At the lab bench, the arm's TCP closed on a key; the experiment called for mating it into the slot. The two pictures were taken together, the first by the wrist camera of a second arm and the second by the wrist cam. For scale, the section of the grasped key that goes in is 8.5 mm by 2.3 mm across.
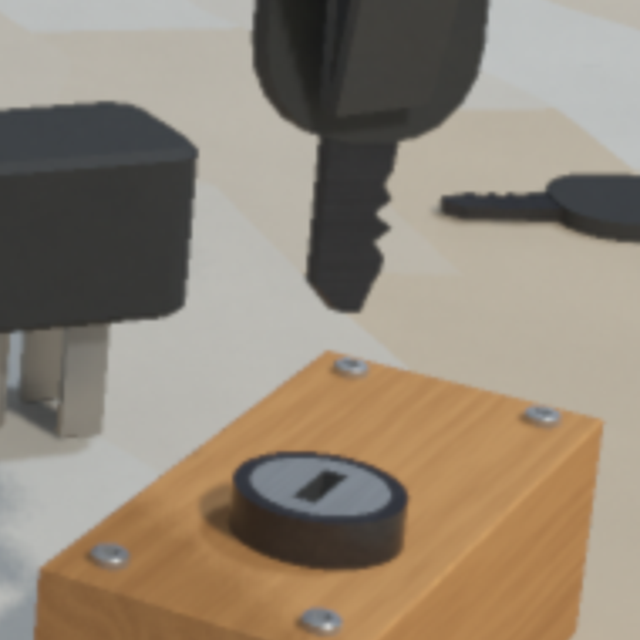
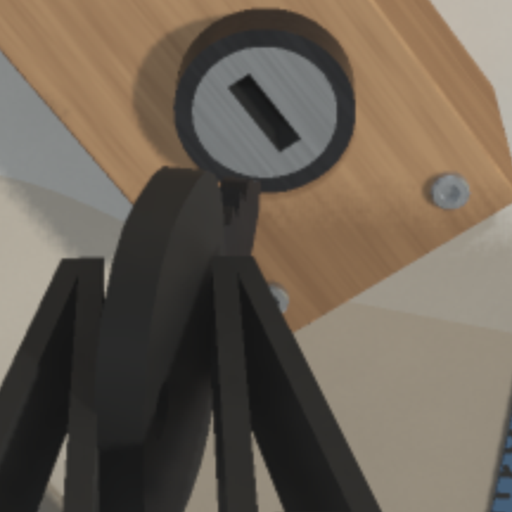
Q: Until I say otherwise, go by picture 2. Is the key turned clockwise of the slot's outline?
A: Yes.
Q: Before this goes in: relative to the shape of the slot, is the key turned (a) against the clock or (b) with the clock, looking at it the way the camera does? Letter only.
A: b
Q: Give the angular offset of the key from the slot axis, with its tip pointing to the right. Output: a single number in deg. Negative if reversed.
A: +10
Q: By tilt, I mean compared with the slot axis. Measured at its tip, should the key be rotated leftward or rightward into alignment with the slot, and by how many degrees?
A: Leftward, 10°
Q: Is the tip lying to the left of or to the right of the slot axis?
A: left
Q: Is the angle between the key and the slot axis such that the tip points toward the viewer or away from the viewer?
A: away
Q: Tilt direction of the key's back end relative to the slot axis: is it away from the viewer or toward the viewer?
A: toward
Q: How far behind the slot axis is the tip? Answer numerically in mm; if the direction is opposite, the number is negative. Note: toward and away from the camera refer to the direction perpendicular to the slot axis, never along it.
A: -1.5
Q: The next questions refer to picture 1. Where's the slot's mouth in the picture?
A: [320, 486]
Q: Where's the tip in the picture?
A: [344, 310]
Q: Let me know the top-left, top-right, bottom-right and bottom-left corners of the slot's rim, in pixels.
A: [291, 497], [324, 469], [348, 476], [315, 504]
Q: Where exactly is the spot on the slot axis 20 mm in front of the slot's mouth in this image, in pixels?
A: [337, 314]
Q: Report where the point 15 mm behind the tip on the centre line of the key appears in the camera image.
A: [356, 171]
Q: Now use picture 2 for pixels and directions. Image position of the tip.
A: [247, 193]
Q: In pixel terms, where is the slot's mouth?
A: [264, 113]
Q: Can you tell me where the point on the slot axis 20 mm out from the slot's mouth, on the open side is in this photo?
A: [260, 209]
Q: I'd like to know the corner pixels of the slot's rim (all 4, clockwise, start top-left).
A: [227, 87], [249, 72], [301, 138], [279, 152]
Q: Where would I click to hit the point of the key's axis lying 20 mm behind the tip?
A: [198, 288]
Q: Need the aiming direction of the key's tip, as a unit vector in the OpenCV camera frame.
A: [0.22, -0.34, 0.92]
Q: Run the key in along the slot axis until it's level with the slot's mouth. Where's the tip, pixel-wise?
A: [252, 98]
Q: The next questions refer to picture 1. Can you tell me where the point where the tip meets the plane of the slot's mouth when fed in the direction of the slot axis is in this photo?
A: [326, 480]
